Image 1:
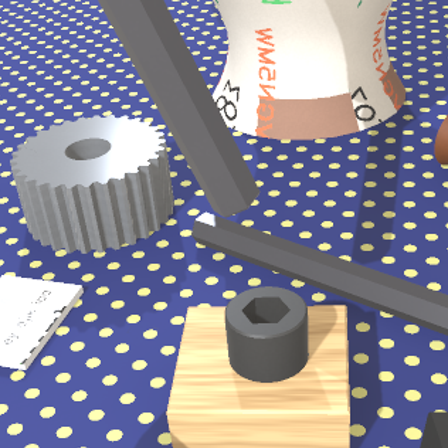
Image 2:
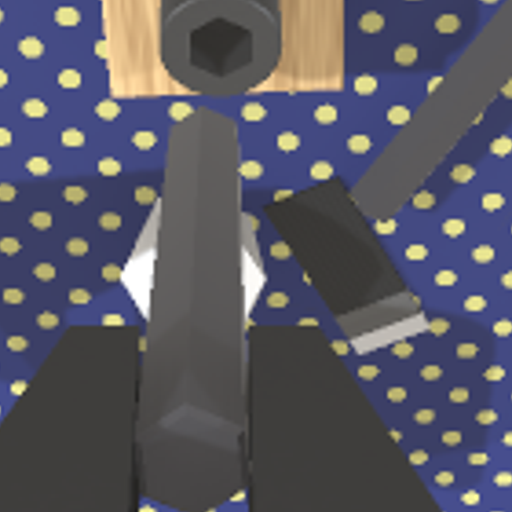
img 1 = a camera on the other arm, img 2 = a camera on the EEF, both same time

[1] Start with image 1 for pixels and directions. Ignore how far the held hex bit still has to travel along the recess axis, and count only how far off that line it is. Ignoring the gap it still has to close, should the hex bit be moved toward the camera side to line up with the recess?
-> No
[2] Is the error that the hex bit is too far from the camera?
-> No
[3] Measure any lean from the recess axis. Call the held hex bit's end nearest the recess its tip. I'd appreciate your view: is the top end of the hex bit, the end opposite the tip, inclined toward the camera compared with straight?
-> No
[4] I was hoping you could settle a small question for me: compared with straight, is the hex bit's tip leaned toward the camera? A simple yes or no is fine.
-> Yes
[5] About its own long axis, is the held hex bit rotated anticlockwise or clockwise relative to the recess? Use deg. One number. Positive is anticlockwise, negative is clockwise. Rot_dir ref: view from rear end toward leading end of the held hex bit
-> 3
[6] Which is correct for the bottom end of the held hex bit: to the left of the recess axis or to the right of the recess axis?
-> left
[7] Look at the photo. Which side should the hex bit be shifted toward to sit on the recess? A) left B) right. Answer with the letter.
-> B
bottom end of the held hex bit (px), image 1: (238, 203)
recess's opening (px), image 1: (265, 310)
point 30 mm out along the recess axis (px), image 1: (257, 171)
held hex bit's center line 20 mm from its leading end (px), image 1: (184, 102)
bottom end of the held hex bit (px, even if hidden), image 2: (205, 141)
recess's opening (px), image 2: (220, 47)
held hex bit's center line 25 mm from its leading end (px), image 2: (202, 206)
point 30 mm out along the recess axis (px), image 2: (220, 191)
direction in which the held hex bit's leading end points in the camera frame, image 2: [0.00, -0.32, 0.95]
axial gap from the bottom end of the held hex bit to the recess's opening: 25 mm
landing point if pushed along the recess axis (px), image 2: (206, 25)
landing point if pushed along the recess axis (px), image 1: (247, 315)
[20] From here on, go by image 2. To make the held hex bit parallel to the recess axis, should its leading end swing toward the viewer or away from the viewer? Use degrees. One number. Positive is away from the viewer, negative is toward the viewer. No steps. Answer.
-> -21
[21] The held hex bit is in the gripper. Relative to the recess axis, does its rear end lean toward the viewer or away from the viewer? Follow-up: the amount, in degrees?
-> 21° toward
